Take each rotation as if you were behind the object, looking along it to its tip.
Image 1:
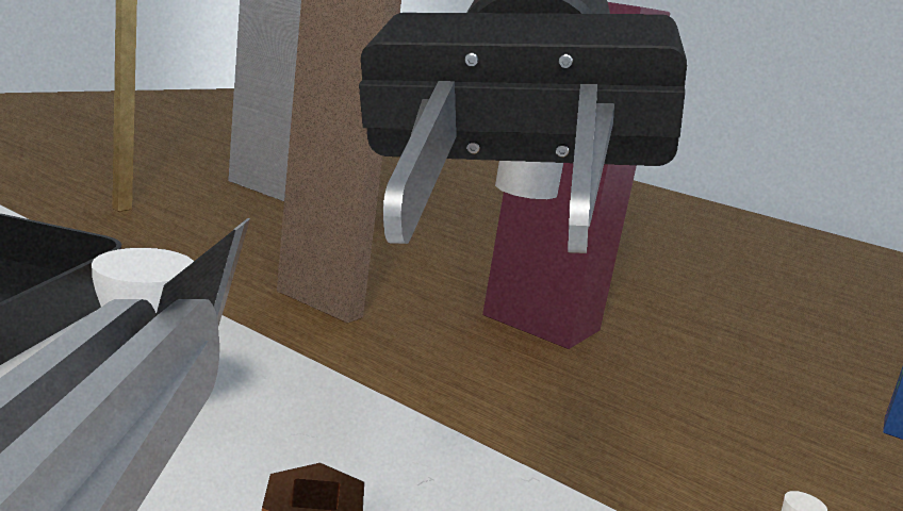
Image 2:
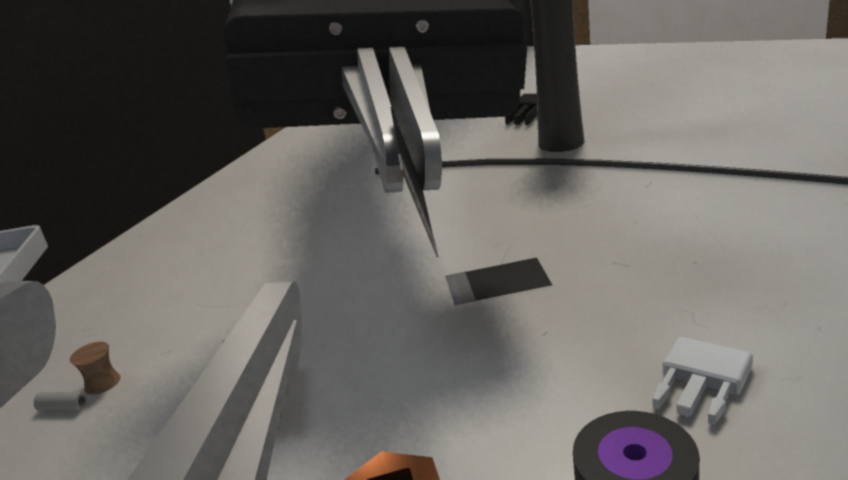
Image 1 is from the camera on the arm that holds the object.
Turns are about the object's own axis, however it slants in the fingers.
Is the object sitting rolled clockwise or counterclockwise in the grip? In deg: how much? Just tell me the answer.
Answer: clockwise, 20 degrees
